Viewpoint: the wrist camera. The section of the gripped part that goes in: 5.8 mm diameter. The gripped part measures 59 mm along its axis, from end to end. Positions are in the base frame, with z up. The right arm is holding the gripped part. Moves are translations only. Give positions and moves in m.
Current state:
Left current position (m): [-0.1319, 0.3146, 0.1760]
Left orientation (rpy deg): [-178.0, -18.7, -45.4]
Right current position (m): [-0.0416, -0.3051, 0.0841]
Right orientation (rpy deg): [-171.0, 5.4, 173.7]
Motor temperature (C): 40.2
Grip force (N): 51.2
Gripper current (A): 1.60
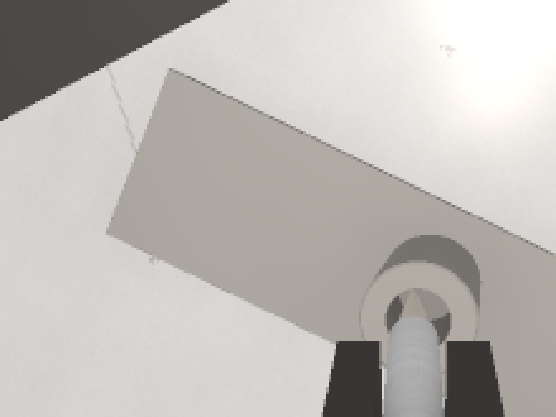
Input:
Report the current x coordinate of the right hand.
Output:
-0.0416 m
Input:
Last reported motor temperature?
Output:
40.2 C
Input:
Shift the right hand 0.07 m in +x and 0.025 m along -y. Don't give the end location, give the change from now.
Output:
[0.0700, -0.0250, 0.0000]
